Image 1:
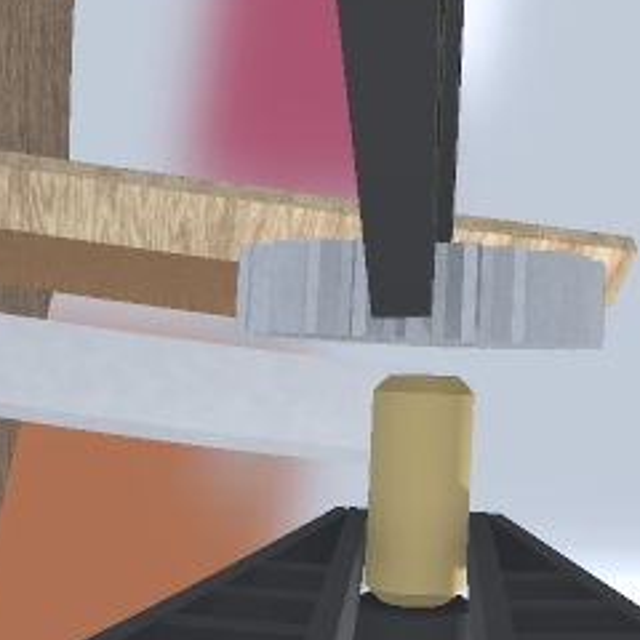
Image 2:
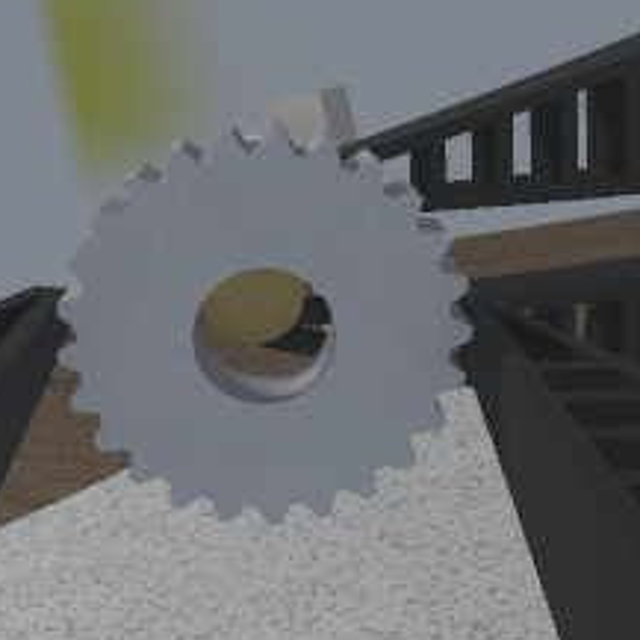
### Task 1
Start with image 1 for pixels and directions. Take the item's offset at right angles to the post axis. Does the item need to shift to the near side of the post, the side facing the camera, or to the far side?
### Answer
far
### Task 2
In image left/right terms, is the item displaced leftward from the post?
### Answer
Yes
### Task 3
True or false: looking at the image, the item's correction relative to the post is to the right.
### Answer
True
